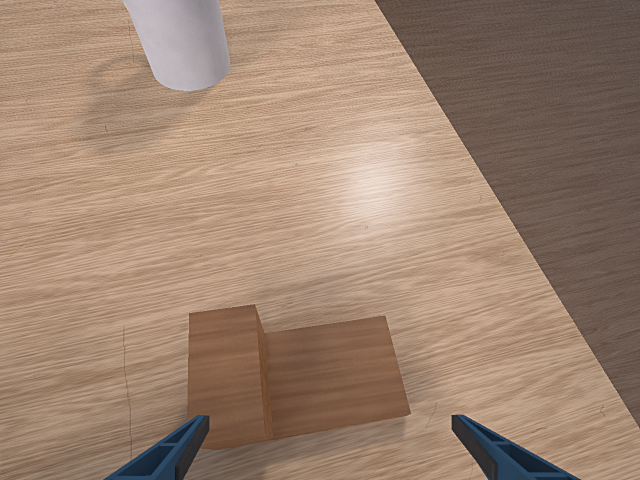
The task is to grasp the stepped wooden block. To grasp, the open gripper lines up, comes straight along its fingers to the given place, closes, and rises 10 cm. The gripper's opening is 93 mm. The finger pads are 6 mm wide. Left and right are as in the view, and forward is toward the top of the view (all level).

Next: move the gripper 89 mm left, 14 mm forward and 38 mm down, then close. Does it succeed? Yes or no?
No
